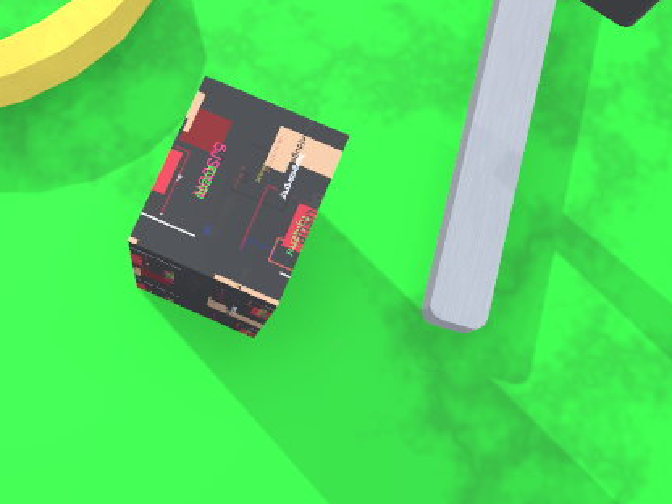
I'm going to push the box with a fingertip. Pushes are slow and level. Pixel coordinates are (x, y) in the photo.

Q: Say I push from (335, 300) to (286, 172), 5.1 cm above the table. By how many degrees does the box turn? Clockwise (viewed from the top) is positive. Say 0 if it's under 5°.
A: -25
